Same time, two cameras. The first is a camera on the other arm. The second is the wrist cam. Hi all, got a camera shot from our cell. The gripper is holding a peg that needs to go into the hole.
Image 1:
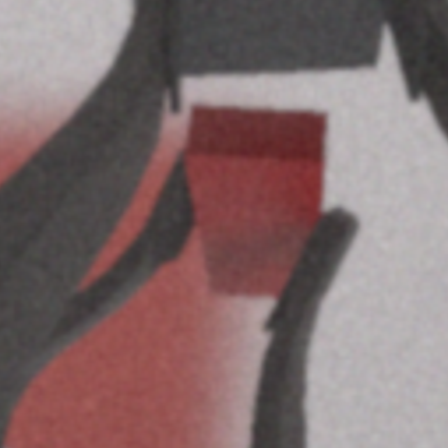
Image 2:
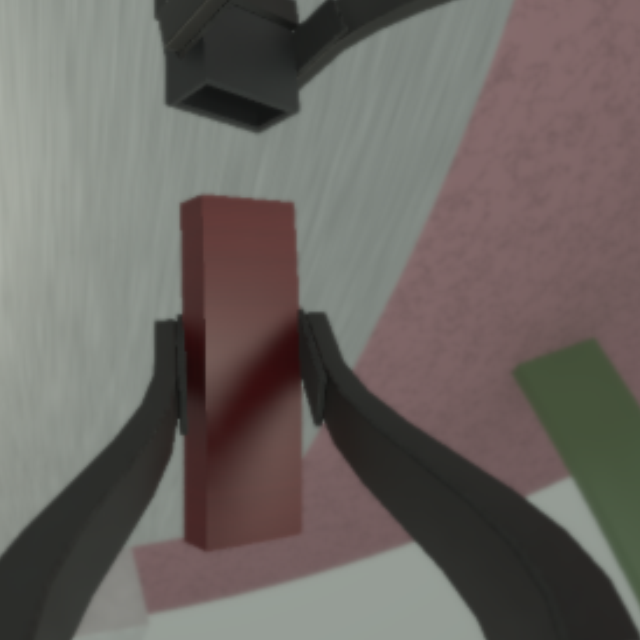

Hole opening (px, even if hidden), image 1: (276, 35)
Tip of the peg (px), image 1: (256, 132)
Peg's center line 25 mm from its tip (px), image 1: (261, 199)
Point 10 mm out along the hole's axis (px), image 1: (272, 79)
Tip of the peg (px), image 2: (237, 202)
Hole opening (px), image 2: (234, 109)
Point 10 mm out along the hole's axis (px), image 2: (236, 153)
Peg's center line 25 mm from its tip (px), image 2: (242, 332)
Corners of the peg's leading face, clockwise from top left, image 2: (179, 203), (201, 193), (294, 202), (269, 210)
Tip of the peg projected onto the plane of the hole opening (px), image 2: (232, 104)
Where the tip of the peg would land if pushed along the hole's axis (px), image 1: (263, 45)

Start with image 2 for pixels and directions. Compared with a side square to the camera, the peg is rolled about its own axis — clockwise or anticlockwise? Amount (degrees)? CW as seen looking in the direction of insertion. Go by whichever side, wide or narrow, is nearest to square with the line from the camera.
Clockwise, 32°

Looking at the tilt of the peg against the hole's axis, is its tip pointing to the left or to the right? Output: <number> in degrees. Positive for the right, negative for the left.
0

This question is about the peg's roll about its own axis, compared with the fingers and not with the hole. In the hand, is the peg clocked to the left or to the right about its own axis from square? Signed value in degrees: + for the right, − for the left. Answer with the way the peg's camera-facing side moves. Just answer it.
27

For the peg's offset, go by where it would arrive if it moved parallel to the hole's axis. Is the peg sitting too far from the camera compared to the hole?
No

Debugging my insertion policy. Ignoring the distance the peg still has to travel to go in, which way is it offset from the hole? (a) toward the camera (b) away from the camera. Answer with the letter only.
a

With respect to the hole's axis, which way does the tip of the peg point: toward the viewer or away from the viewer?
Toward

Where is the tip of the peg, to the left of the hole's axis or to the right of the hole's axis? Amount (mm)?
Left, 0.3 mm

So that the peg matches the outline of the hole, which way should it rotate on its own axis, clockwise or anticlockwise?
Clockwise

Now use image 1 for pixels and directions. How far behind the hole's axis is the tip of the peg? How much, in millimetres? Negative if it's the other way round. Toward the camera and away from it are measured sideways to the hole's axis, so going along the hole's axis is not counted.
-1.9

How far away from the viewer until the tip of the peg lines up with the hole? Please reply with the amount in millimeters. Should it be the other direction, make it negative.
1.9
